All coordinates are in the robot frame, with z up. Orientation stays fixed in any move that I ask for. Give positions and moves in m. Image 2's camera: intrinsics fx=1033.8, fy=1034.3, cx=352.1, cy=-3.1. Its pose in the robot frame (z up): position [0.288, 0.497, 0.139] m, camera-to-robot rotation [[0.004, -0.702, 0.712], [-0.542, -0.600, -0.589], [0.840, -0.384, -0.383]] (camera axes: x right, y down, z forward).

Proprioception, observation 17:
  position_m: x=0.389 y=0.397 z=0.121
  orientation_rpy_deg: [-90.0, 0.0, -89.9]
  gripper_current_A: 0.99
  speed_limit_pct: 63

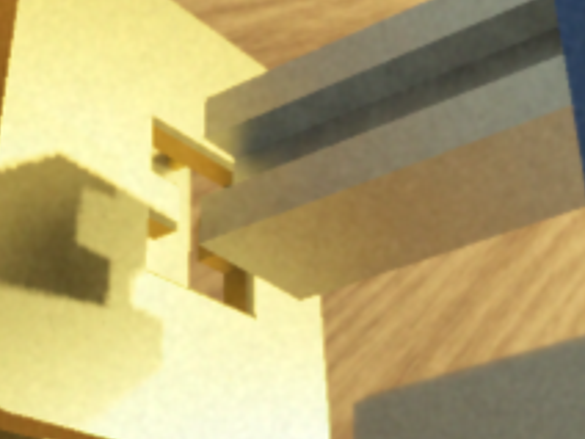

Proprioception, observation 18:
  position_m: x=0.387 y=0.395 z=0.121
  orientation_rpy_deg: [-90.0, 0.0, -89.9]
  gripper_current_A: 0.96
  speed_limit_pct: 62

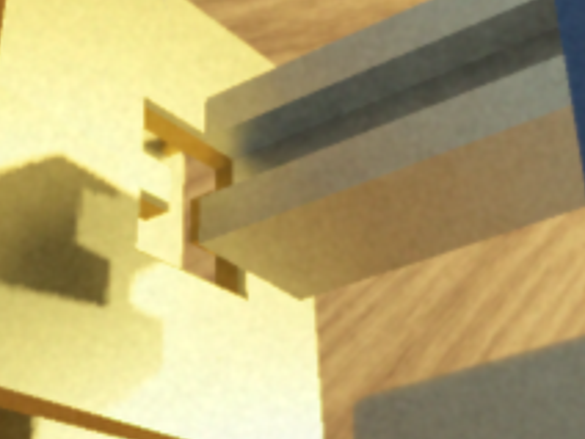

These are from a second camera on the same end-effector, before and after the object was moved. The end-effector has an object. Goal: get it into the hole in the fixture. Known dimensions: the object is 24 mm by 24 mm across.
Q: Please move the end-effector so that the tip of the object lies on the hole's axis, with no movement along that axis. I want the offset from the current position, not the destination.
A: x=0.010 y=-0.006 z=0.000
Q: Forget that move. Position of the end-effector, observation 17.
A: x=0.389 y=0.397 z=0.121
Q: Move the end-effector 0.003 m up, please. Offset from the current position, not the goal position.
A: x=0.000 y=0.000 z=0.003
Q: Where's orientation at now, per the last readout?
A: [-90.0, 0.0, -89.9]
